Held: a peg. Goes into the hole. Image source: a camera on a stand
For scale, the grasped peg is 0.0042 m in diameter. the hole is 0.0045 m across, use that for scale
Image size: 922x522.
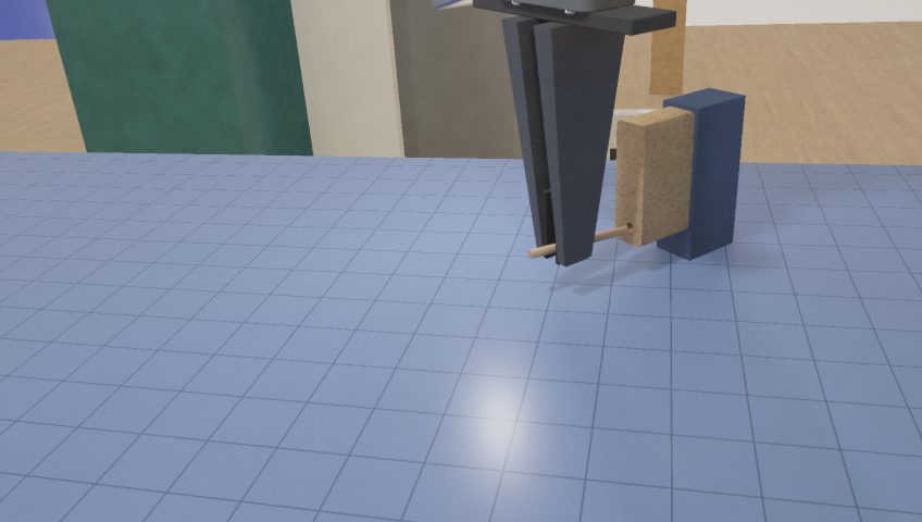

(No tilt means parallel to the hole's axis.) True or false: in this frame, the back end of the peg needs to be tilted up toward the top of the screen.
False
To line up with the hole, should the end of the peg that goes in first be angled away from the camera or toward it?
away
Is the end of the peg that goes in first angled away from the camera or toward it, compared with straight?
toward
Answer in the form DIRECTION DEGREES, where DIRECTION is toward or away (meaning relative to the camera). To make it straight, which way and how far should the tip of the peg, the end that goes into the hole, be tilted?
away 10.1
